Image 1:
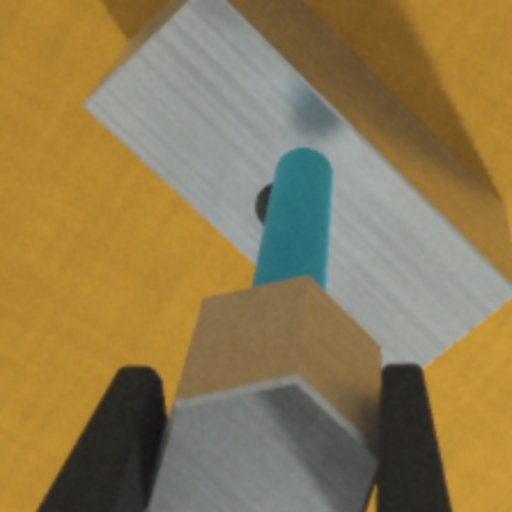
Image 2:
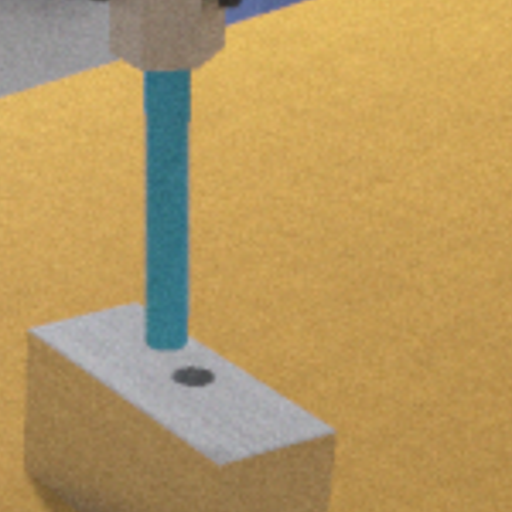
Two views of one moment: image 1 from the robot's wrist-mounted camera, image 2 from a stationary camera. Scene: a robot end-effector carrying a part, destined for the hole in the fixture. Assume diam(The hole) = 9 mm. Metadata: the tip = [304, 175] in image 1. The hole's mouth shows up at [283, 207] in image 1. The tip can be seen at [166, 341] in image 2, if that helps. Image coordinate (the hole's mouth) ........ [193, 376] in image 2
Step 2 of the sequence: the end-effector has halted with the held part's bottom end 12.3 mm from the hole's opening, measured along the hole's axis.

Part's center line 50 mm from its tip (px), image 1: [284, 324]
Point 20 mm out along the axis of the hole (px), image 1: [269, 265]
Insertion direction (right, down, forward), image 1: [0.01, -0.38, 0.93]
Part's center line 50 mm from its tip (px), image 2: [167, 102]
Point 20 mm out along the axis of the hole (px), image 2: [200, 286]
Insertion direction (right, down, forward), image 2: [0.01, 0.85, 0.53]
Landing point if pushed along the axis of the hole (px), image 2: [163, 397]
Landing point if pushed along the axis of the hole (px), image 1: [310, 144]

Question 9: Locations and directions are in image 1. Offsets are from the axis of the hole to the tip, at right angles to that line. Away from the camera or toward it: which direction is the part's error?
Toward the camera.

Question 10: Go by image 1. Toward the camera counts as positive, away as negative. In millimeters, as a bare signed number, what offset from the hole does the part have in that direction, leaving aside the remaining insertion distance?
11.4

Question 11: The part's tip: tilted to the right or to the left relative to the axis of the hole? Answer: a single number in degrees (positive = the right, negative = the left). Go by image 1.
-1.5

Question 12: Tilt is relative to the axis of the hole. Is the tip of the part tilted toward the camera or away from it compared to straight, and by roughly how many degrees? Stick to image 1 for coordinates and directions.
Away from the camera, 4.9°

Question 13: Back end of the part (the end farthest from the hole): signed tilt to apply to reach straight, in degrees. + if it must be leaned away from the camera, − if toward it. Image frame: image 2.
4.1°

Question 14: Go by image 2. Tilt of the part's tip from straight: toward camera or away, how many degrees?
Away, 4.1°
